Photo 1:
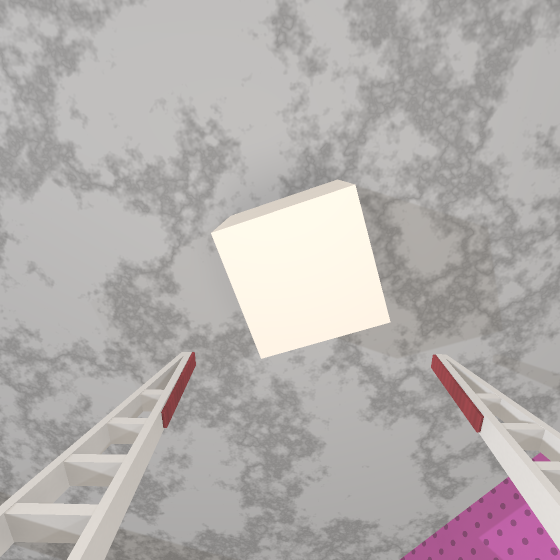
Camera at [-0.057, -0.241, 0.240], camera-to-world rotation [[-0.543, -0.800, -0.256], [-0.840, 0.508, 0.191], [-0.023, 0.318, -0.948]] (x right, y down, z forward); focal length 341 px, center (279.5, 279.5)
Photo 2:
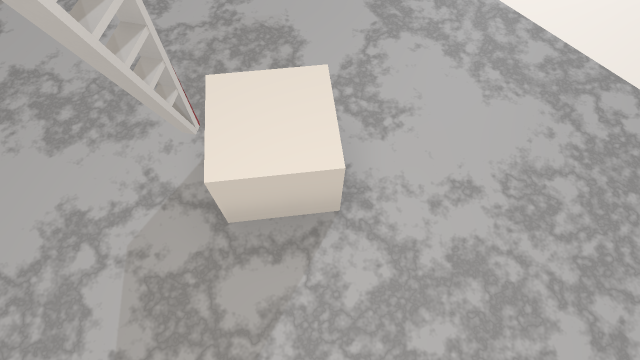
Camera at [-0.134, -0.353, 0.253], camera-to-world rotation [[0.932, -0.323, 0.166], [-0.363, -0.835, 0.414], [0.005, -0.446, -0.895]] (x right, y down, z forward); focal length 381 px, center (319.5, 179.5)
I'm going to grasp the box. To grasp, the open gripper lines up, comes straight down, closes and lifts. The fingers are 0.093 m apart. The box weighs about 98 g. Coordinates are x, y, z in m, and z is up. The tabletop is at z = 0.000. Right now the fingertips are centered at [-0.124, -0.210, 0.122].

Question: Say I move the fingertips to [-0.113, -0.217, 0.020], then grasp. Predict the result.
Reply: It's held firmly, and lifts cleanly.

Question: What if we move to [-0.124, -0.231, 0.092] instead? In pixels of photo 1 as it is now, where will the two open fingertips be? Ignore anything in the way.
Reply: [247, 303] and [447, 305]

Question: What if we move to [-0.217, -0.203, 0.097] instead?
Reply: [302, 467] and [476, 470]
